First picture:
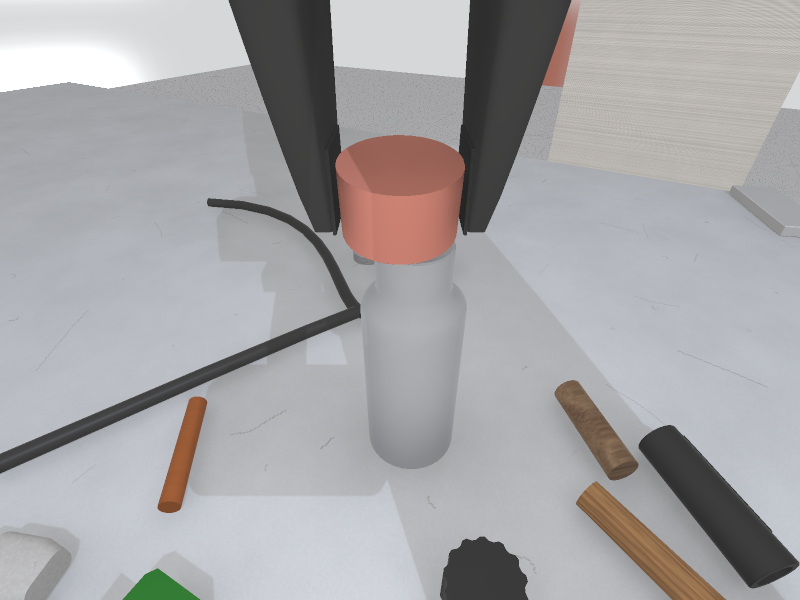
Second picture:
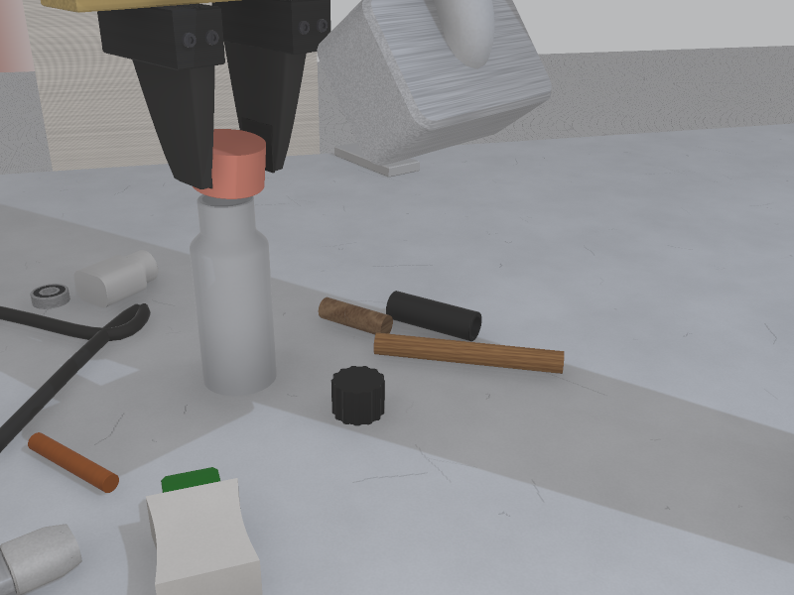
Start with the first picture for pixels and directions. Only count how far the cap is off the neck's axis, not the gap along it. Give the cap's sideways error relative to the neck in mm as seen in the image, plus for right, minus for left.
-3.8 mm
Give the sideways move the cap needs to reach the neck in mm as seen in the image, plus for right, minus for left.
+3.8 mm
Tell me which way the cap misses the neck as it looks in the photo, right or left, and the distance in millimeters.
Left, 3.8 millimeters
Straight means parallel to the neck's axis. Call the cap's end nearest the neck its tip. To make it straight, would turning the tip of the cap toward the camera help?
Yes
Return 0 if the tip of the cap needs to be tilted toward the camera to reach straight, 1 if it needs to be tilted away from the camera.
0
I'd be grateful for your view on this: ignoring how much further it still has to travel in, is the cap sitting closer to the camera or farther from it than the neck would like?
closer
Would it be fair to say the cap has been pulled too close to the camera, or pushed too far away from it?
pulled
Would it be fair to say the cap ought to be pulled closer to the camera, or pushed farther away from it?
pushed
